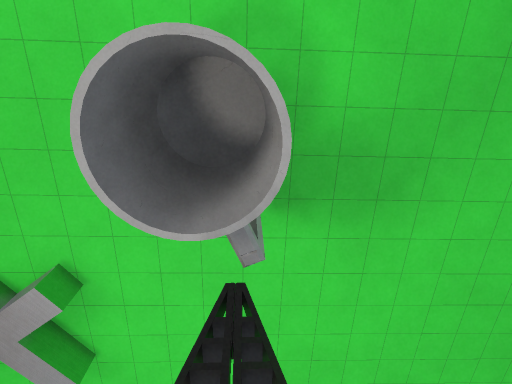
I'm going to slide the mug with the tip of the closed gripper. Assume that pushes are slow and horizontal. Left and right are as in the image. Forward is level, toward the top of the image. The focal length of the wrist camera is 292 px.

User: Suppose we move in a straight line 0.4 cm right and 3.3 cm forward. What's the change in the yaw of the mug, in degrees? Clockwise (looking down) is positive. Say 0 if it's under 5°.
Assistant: -7

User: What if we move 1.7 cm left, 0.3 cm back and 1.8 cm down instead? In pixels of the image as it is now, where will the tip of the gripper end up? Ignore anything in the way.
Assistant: [208, 274]

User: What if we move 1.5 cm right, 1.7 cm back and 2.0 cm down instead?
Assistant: [260, 289]

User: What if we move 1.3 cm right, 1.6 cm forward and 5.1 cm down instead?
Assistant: [255, 222]
